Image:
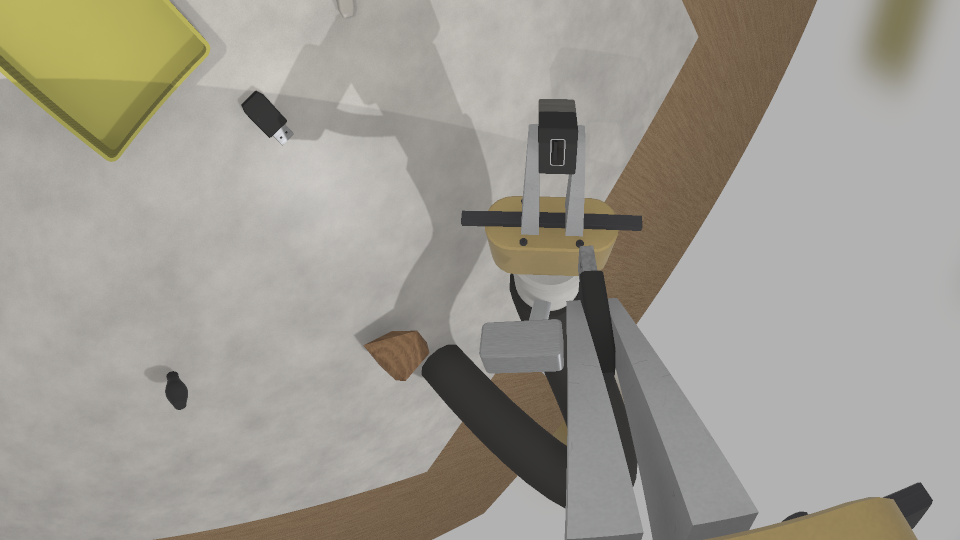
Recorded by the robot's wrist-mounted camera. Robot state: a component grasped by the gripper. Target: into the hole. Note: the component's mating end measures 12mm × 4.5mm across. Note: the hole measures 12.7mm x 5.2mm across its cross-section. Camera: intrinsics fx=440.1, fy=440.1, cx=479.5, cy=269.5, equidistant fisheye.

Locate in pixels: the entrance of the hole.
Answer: [557, 152]
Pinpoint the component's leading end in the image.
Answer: [585, 257]
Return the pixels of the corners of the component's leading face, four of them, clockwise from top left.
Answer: [579, 245], [593, 245], [590, 268], [577, 269]
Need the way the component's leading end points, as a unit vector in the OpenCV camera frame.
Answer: [0.03, -0.79, 0.62]
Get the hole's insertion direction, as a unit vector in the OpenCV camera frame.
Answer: [0.11, -0.78, 0.61]
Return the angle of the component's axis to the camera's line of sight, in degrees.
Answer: 51
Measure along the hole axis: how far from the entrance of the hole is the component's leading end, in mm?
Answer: 51.6 mm
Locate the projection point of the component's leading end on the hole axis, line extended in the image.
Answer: [559, 248]
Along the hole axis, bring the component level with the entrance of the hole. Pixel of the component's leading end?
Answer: [578, 161]
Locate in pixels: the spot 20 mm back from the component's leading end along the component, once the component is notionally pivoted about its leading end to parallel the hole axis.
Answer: [587, 308]
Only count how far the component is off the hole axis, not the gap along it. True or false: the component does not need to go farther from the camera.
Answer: True
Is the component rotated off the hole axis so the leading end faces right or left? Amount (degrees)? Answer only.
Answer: 5 degrees left
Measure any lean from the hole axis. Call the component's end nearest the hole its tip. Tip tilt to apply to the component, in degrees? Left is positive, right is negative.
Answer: -5°
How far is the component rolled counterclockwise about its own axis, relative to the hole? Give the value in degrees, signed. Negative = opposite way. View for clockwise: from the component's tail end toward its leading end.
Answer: 2
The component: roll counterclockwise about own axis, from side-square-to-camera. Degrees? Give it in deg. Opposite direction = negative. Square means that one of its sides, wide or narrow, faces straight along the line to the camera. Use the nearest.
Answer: -9
